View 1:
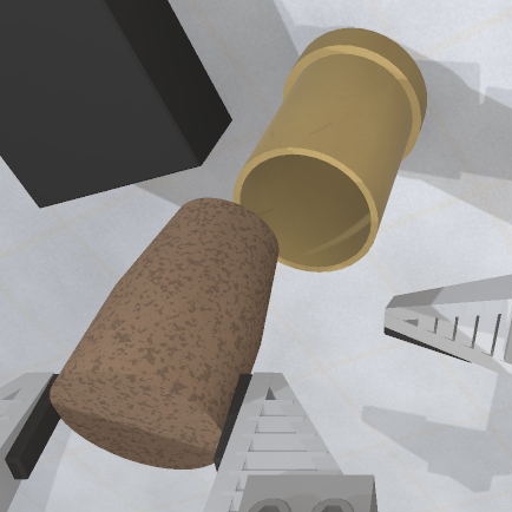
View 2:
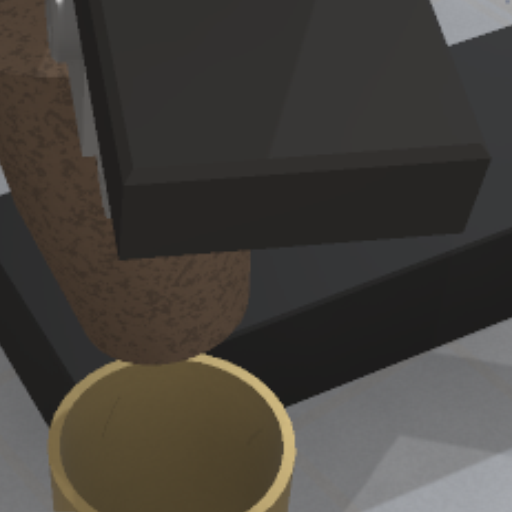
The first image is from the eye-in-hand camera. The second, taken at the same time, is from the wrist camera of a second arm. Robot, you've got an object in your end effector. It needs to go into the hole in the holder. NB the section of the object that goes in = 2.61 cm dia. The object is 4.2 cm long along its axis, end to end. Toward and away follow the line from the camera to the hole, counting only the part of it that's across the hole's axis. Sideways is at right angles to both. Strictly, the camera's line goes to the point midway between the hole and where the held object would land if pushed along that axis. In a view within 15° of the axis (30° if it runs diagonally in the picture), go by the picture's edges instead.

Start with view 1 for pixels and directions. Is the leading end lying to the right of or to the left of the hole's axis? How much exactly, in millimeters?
Left, 11.0 mm
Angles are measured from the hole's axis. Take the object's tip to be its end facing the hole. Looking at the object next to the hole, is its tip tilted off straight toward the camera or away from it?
Its tip is tilted off toward the camera.
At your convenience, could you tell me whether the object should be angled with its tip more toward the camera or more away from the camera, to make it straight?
Away
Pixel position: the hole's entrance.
(305, 213)
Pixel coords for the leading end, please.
(227, 237)
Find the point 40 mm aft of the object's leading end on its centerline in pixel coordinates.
(143, 413)
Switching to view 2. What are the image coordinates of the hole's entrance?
(171, 442)
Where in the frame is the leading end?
(164, 302)
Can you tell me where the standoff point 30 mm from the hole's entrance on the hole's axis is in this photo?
(174, 257)
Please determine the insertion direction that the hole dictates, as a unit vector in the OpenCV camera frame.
[0.03, 0.62, 0.78]
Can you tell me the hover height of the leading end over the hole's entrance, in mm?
11.1 mm
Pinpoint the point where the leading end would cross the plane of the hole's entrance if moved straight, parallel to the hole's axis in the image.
(163, 365)
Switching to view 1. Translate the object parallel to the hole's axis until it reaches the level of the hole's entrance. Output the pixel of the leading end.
(245, 205)
